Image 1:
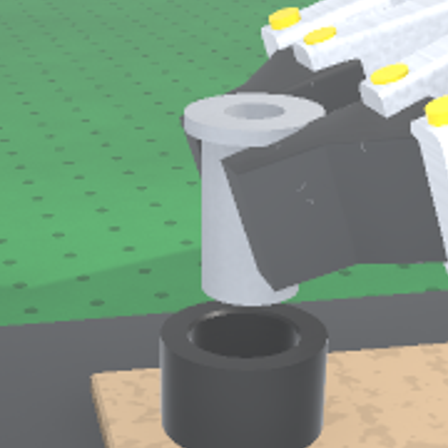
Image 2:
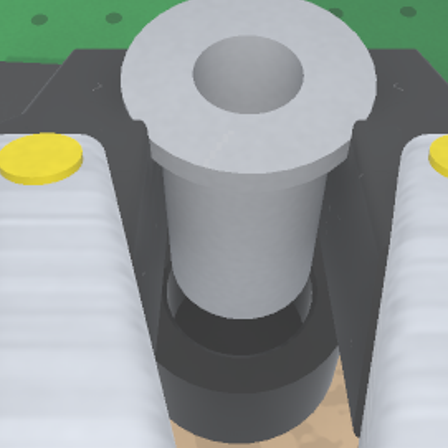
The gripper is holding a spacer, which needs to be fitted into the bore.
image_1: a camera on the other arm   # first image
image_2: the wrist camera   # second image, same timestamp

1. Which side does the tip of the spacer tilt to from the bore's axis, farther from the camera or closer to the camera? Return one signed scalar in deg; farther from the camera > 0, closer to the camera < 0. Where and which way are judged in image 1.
0
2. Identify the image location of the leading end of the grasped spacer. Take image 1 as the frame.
(250, 285)
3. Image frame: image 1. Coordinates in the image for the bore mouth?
(243, 332)
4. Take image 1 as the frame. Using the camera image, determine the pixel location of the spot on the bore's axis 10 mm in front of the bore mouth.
(245, 265)
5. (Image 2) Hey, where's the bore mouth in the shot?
(239, 286)
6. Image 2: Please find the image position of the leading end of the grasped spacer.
(241, 256)
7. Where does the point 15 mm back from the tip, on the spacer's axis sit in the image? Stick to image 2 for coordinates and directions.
(245, 155)
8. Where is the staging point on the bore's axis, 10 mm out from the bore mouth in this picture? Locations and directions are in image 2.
(241, 231)
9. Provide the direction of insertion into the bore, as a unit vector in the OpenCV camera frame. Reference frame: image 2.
[0.00, 0.59, 0.81]
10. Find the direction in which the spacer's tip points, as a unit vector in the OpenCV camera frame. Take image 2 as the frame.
[0.00, 0.59, 0.81]
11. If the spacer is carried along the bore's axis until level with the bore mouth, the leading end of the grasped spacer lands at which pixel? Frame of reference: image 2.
(240, 292)
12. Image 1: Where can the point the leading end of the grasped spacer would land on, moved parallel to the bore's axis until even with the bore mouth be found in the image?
(248, 331)
